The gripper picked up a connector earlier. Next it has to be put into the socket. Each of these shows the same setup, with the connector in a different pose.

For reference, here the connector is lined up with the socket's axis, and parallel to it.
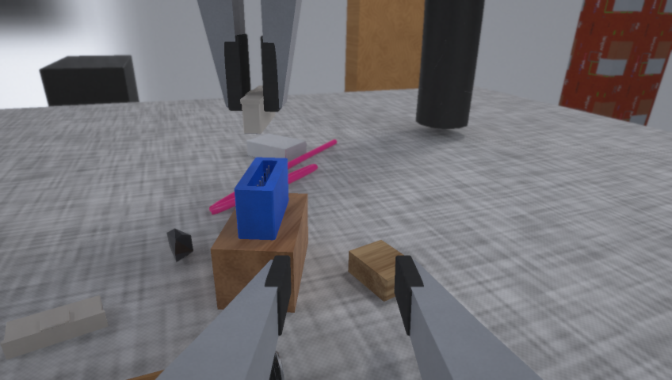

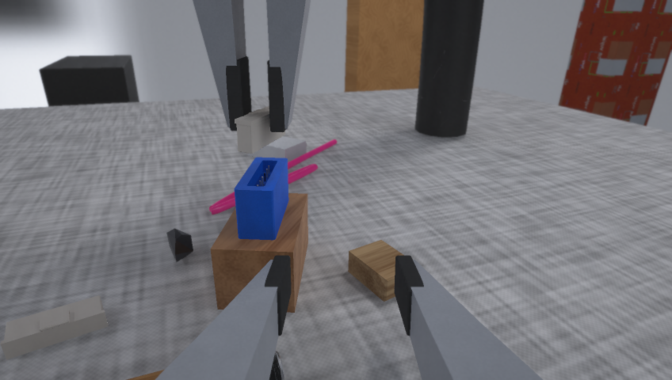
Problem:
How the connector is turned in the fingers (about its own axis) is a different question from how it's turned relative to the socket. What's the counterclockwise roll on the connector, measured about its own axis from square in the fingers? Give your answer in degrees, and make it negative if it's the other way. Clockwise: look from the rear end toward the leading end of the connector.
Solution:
-16

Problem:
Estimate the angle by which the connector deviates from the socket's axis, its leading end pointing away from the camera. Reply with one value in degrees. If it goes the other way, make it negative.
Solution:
0

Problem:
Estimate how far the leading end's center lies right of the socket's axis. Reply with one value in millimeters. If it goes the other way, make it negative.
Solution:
0.7

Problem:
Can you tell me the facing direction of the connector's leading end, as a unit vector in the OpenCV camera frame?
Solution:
[-0.05, 0.92, 0.40]

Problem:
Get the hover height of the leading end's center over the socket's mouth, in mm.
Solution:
15.9 mm
